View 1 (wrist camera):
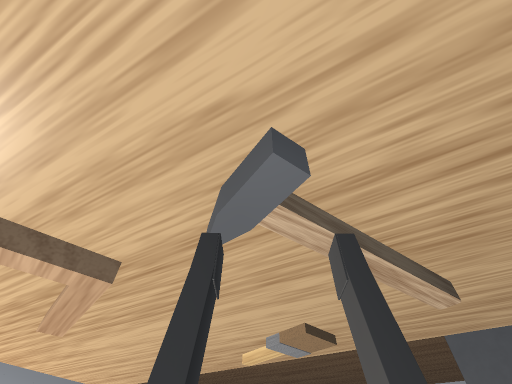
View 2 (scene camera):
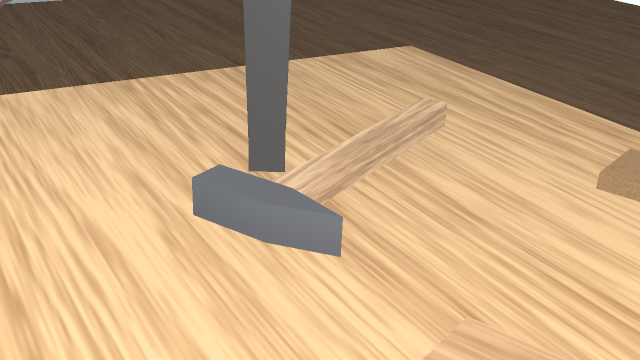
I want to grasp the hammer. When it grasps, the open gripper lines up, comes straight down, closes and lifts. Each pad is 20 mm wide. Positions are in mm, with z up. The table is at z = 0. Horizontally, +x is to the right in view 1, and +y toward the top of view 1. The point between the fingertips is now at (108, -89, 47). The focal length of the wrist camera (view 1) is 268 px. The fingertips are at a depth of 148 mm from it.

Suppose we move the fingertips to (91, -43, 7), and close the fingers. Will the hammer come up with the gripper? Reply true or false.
false
